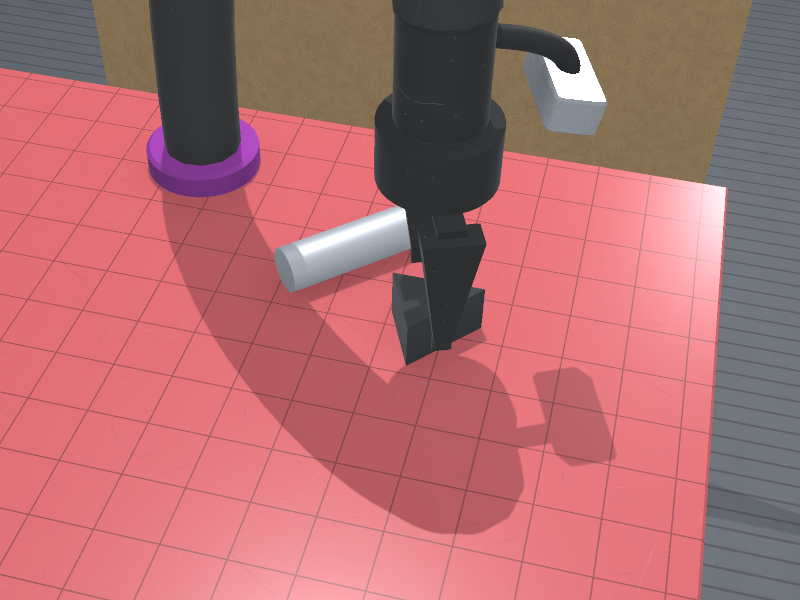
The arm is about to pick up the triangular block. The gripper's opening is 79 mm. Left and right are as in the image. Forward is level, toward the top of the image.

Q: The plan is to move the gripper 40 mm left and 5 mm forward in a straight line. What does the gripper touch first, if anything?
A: Nothing
